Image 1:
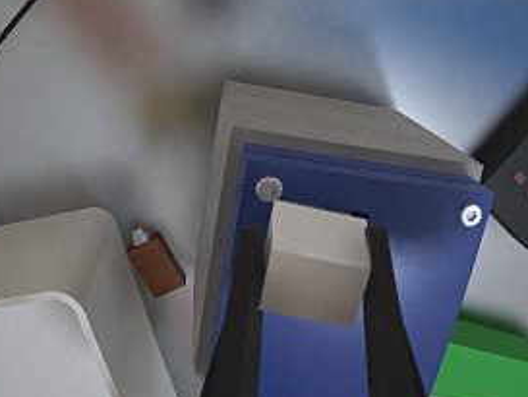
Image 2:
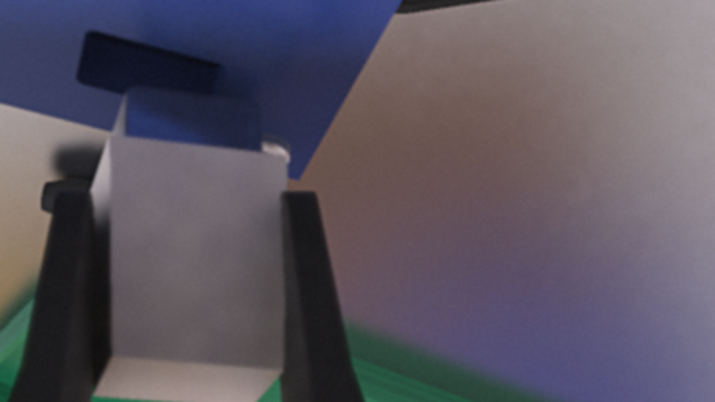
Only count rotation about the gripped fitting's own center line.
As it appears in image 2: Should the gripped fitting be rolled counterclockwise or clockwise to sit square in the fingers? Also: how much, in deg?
13° counterclockwise
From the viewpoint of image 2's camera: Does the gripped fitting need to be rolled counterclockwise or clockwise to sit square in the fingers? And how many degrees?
13° counterclockwise
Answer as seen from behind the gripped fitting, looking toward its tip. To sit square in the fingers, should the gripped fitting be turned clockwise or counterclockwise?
counterclockwise
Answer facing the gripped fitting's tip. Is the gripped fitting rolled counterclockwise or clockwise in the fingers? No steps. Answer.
counterclockwise
